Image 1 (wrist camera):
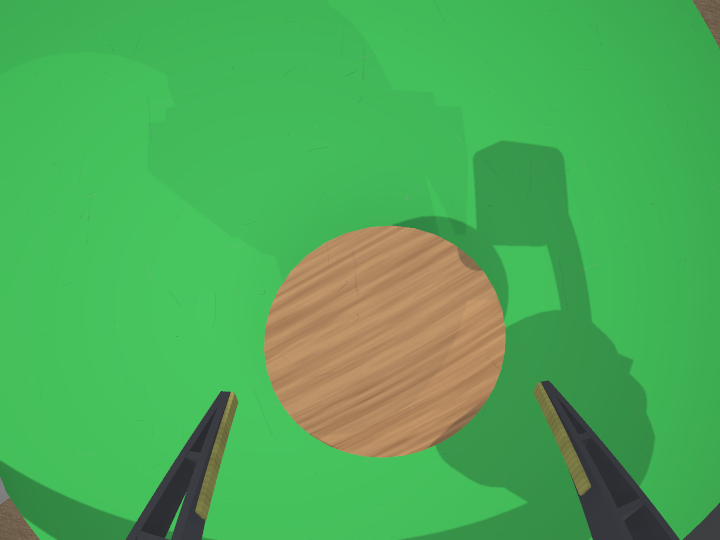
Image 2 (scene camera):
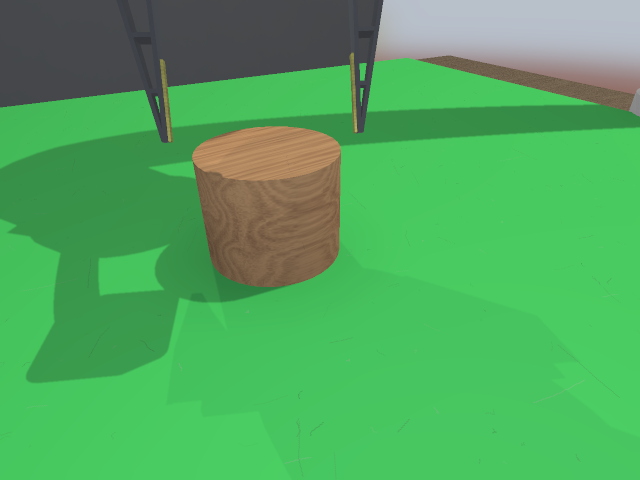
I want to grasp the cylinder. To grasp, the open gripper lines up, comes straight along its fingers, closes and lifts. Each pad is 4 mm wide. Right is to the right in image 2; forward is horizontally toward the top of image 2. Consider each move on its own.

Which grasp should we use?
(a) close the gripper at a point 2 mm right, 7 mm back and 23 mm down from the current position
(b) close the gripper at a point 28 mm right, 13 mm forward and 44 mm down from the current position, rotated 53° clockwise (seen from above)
(a)

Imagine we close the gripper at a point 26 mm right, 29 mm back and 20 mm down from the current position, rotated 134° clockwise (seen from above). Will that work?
No

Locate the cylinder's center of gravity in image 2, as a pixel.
(271, 201)

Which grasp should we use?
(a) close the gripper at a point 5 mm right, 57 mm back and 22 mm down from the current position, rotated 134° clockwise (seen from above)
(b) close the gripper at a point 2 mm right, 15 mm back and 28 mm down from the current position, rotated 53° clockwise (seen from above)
(b)

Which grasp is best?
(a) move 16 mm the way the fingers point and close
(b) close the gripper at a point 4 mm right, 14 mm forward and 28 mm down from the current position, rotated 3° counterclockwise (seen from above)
(a)

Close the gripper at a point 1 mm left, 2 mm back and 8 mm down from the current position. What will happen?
It's held firmly, and lifts cleanly.

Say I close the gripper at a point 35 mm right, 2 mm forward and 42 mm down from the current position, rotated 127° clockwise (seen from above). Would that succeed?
No.

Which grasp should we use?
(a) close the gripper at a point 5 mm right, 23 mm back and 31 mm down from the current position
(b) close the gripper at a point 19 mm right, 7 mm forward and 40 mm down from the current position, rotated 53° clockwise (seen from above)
(a)

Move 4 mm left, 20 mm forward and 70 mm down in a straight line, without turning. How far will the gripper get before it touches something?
About 56 mm

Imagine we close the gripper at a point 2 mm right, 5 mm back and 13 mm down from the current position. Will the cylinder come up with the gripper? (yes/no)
yes
